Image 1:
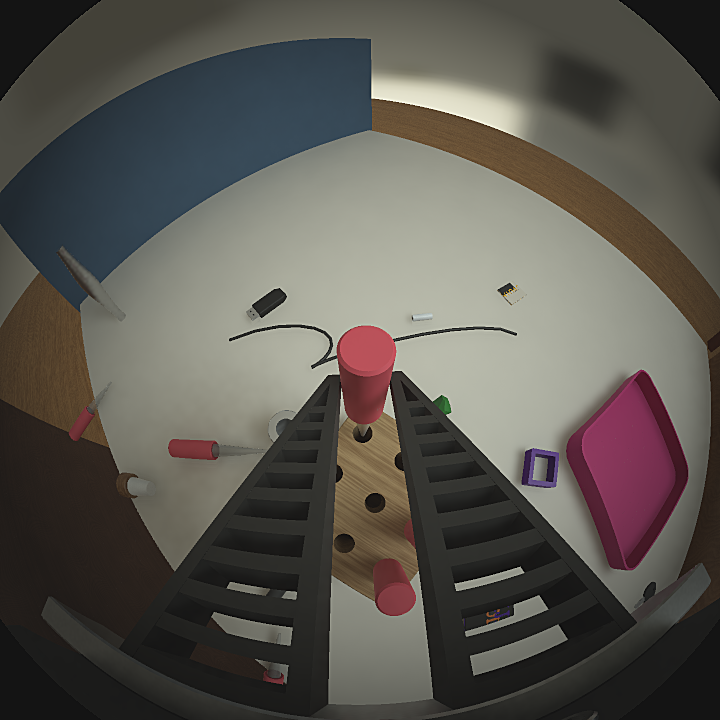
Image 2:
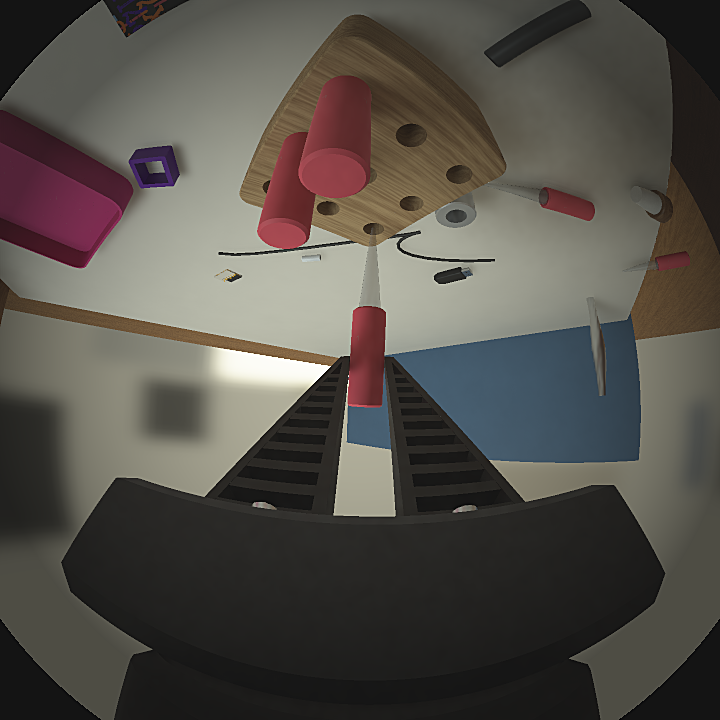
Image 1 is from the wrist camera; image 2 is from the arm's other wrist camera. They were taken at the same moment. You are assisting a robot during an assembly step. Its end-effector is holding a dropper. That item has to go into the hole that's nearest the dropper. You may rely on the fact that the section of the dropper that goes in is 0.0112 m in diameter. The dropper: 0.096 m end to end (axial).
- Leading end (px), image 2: [373, 228]
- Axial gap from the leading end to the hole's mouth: 0.2 mm
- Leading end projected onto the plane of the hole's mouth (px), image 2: [373, 228]
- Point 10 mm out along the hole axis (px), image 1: [362, 429]
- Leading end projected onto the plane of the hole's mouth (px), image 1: [362, 434]
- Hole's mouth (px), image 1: [362, 433]
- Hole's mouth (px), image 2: [373, 229]
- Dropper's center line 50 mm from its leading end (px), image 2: [369, 311]

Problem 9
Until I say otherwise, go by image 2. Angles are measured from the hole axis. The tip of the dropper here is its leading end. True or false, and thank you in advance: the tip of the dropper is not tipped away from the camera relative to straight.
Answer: True
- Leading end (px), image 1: [362, 434]

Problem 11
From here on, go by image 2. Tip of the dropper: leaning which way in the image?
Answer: Right

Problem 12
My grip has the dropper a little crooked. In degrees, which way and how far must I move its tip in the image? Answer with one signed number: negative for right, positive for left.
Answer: 1.6°
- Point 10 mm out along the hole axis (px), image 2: [373, 243]
